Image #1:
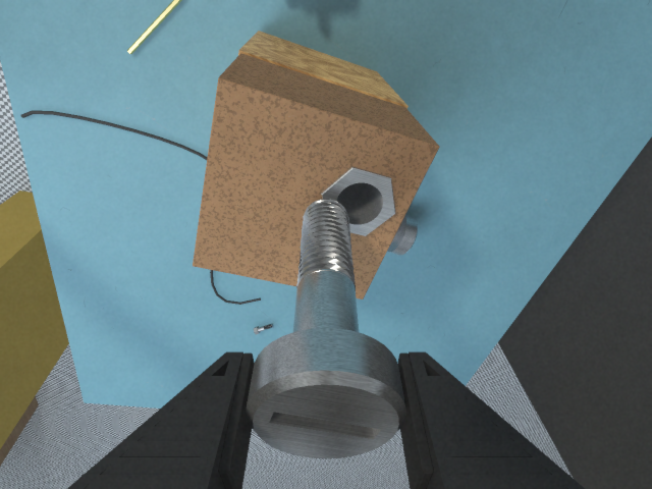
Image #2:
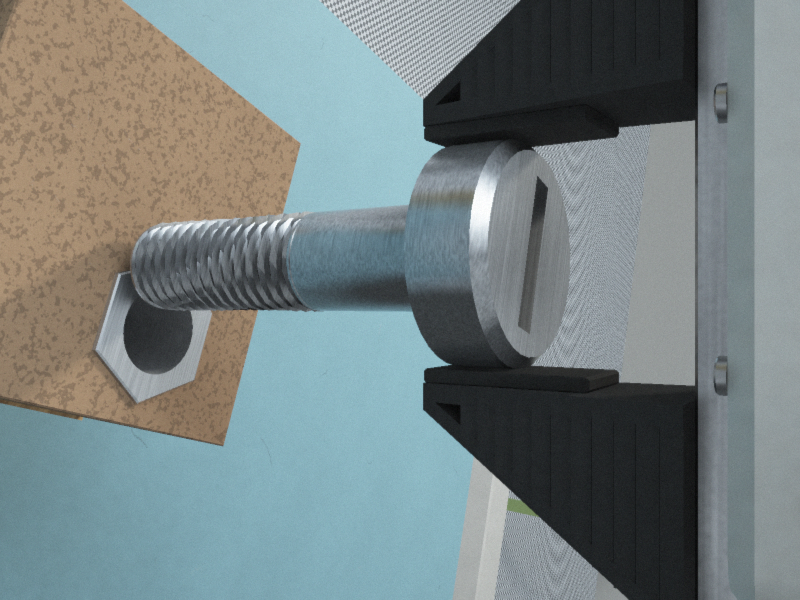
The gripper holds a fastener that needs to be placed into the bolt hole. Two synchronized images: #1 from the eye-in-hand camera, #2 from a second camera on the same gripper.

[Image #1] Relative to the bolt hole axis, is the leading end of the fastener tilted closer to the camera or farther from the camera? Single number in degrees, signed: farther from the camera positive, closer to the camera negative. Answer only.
-1
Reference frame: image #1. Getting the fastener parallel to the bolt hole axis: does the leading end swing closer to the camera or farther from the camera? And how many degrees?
1° farther
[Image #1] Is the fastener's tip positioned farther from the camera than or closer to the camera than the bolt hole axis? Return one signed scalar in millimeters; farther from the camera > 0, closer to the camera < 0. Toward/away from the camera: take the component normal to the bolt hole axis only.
1
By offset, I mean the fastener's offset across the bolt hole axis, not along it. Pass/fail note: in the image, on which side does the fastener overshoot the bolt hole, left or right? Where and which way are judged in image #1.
Left
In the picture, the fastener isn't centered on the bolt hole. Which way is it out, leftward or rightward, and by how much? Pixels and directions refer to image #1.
Leftward, 15 mm
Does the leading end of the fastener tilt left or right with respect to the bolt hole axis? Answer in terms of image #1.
Right
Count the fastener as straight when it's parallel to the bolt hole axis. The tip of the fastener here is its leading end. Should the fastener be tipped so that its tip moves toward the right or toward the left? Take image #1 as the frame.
Its tip should move toward the left.
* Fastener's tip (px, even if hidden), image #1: [325, 217]
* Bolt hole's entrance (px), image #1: [359, 204]
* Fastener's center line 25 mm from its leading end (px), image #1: [325, 253]
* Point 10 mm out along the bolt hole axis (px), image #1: [362, 216]
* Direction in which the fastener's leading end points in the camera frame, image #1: [0.00, -0.60, 0.80]
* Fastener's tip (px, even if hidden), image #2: [163, 266]
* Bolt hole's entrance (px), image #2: [159, 330]
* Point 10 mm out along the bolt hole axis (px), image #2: [190, 333]
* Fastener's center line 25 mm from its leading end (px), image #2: [243, 264]
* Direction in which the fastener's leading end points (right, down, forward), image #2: [-0.84, 0.00, 0.54]
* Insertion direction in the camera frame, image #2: [-0.85, -0.06, 0.52]
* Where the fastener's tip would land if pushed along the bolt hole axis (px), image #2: [150, 266]
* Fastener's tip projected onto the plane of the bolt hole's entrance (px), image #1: [325, 212]
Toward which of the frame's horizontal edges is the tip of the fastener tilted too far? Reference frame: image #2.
Toward the bottom edge
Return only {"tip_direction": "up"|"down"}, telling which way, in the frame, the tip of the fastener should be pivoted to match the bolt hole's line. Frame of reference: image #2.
{"tip_direction": "up"}
